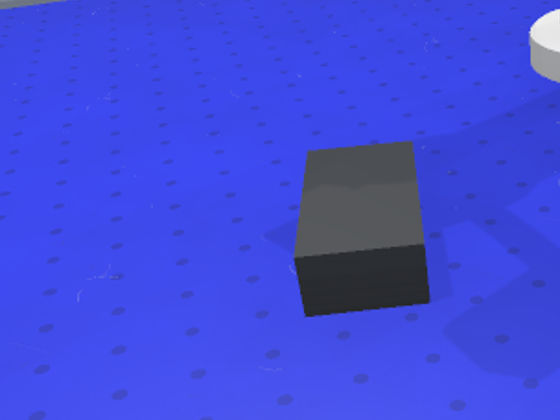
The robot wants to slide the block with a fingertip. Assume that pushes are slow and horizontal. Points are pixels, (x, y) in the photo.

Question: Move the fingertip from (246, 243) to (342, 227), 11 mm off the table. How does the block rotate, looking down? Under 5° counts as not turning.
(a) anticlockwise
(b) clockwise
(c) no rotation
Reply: c
